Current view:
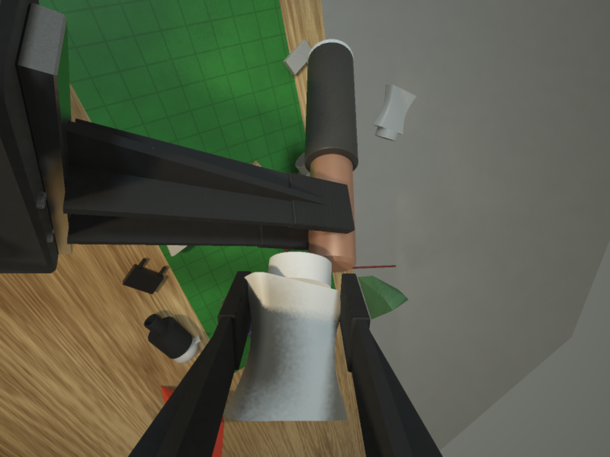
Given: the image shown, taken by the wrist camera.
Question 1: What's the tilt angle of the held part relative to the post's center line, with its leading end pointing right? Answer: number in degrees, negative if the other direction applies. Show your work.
Leading end at [300, 262]
50 mm back along its center line: [292, 372]
If it were straight, that would be at [296, 372]
The difference has a component of 4.2 px left
At about 2.29 px/mm, that's 4.2 / 2.29 = 1.8 mm
Its tail end leans asin(1.8 / 50) = 2° that way, so its leading end points right
=> 2

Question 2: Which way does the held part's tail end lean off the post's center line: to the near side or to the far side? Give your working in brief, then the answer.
If it were straight, the held part would be seen about 73° from end-on
It's seen about 71° from end-on
Its tail end leans 73 - 71 = 2° to the near side, so its leading end points to the far side
=> Near side

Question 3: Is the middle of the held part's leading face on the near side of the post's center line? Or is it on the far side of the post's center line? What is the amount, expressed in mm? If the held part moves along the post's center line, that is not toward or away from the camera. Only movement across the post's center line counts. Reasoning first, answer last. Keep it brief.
Leading end at [300, 262], post at [332, 266]
Gap along the axis ≈ 1.2 mm
Pushed straight on, it lands at [300, 260]
Its miss has a component of 5.7 px to the near side
Scale that way ≈ 0.57 px/mm
Offset = 5.7 / 0.57 = 10.0 mm
=> 10.0 mm to the near side

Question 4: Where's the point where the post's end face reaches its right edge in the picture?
[352, 267]

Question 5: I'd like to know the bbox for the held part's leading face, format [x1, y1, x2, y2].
[269, 251, 331, 272]

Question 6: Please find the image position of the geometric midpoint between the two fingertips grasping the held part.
[296, 295]

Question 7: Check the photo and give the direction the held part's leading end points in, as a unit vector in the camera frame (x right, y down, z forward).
[0.06, -0.90, 0.43]

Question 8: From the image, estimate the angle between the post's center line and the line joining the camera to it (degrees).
73

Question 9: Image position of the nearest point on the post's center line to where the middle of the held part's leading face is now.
[332, 269]
